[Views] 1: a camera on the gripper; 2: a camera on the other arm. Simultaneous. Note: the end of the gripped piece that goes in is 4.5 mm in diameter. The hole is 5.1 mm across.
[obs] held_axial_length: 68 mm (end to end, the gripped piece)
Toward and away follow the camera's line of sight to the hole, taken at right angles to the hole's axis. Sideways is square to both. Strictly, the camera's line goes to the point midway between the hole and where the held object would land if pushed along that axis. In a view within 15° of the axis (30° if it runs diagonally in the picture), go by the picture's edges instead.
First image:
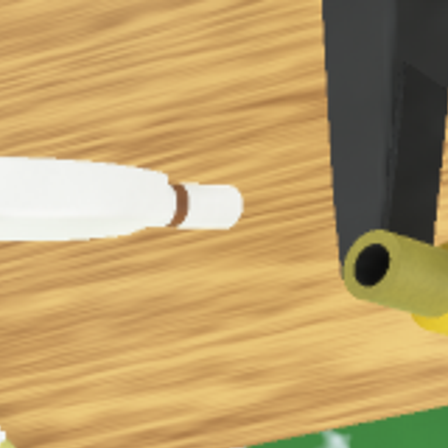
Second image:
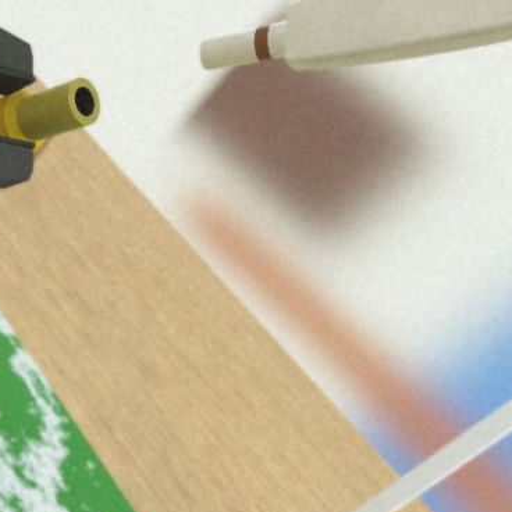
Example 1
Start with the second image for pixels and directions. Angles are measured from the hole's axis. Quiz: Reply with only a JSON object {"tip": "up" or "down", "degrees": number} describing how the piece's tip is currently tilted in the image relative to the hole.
{"tip": "up", "degrees": 7}
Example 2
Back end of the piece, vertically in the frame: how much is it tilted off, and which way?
7°, down
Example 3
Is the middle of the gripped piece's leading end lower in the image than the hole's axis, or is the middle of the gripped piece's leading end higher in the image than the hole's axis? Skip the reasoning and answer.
higher
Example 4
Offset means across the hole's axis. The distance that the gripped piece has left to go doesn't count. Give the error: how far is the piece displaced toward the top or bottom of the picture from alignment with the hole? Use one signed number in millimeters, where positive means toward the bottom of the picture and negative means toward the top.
-0.8 mm
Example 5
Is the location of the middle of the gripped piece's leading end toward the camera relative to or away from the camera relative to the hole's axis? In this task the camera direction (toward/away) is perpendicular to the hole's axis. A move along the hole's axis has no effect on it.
toward
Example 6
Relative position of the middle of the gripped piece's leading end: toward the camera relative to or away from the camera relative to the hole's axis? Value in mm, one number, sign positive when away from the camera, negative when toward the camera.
-1.5
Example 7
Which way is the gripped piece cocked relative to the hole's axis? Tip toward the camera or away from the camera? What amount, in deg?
toward, 7°
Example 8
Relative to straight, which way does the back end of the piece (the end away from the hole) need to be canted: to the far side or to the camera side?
Camera side
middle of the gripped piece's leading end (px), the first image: (228, 207)
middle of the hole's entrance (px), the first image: (371, 265)
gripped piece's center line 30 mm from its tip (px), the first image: (10, 200)
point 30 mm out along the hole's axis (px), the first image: (197, 214)
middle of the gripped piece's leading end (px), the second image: (205, 54)
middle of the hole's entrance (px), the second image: (84, 101)
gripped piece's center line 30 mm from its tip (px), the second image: (441, 7)
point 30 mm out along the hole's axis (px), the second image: (240, 49)
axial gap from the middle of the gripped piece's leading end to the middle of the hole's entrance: 25.4 mm
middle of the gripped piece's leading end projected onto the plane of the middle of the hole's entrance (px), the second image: (77, 98)
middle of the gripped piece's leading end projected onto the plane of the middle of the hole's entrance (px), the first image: (372, 250)
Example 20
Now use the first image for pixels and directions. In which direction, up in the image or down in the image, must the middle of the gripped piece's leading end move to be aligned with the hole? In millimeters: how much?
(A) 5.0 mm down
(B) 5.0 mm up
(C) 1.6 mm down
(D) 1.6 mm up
C
